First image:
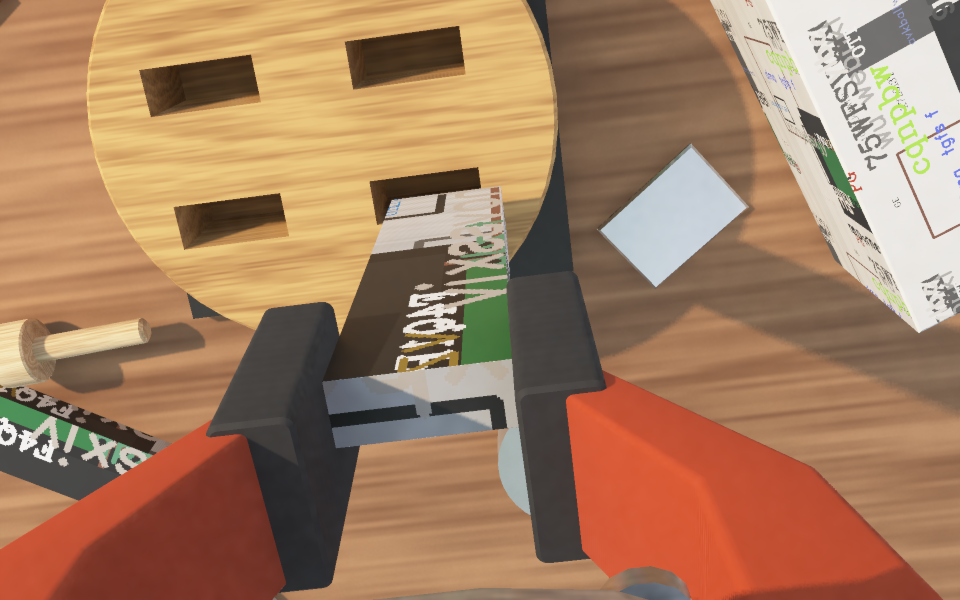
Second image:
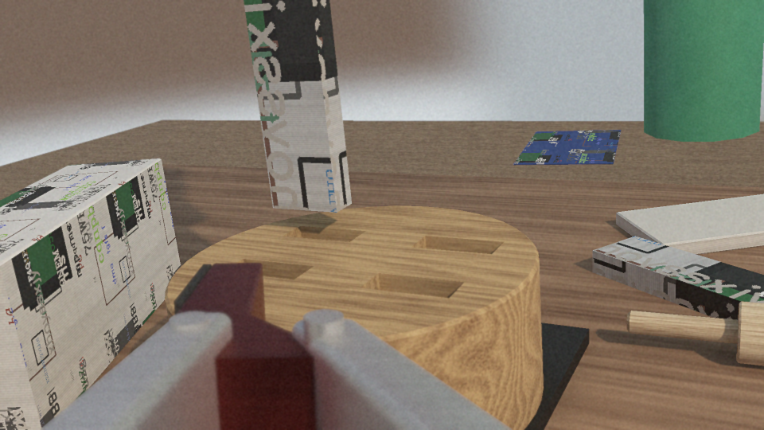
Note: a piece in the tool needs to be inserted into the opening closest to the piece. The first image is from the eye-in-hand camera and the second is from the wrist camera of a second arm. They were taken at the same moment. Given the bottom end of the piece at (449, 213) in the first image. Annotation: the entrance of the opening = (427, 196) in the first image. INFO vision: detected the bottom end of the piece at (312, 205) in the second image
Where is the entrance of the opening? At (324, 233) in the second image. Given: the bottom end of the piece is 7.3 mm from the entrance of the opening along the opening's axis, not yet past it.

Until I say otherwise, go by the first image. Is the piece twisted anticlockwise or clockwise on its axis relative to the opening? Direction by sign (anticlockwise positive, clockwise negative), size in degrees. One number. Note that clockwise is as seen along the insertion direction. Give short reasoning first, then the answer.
Across its tip, its midline runs from (395, 220) to (503, 206)
Matched to the opening, that would run from (395, 220) to (503, 206)
So it's rolled about 0°
Final answer: 0
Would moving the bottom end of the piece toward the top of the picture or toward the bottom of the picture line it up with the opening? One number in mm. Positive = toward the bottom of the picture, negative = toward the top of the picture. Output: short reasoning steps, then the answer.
Tip at (449, 213), opening at (427, 196)
Gap along the axis ≈ 7.3 mm
Pushed straight in, it lands at (450, 204)
Its miss has a component of 8.3 px toward the bottom of the picture
Scale that way ≈ 4.78 px/mm
Offset = 8.3 / 4.78 = 1.7 mm
Final answer: -1.7
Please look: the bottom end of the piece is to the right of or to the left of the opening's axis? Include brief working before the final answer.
Tip at (449, 213), opening at (427, 196)
Gap along the axis ≈ 7.3 mm
Pushed straight in, it lands at (450, 204)
Its miss has a component of 23.2 px to the right
Scale that way ≈ 4.9 px/mm
Offset = 23.2 / 4.9 = 4.7 mm
Final answer: Right
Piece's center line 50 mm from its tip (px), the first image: (437, 299)
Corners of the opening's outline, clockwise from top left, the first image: (369, 181), (478, 167), (484, 211), (377, 225)
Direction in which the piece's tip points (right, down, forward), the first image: [0.00, -0.34, 0.94]
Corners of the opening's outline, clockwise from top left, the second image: (282, 236), (300, 225), (366, 231), (349, 241)
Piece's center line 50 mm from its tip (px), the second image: (289, 27)
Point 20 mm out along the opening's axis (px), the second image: (315, 165)
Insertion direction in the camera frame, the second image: [0.09, 0.95, 0.30]
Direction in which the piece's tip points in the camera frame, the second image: [0.09, 0.95, 0.30]
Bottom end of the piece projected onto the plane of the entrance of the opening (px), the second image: (315, 229)
